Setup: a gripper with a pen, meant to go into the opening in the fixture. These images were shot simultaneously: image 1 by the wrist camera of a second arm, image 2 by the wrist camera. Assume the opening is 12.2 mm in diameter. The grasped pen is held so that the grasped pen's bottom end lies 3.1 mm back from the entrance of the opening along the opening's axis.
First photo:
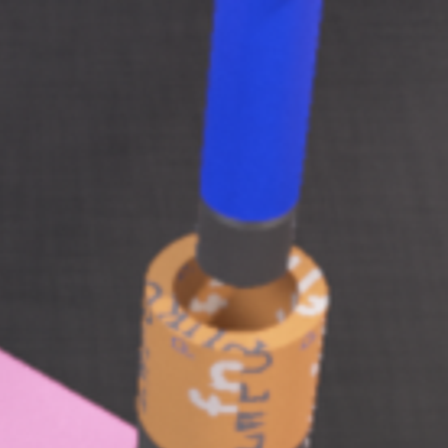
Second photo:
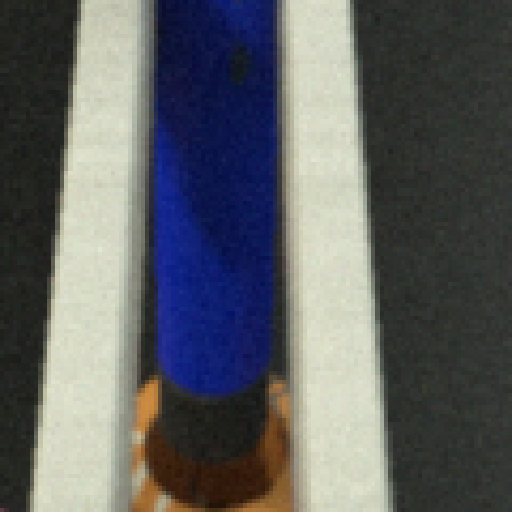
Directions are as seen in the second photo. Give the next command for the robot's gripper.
It's lined up and straight, so push it straight in.
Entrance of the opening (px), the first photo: (236, 289)
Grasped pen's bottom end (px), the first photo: (241, 263)
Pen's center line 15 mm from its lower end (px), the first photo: (254, 140)
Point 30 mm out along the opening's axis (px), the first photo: (261, 34)
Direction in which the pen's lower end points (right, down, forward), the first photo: [-0.08, 0.75, 0.65]
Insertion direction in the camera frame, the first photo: [-0.08, 0.75, 0.65]
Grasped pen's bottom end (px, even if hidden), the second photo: (213, 425)
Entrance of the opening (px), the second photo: (216, 447)
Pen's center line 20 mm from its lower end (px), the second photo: (215, 251)
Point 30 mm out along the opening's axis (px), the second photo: (219, 183)
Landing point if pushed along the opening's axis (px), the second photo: (213, 449)
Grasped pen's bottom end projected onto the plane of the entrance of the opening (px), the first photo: (239, 287)
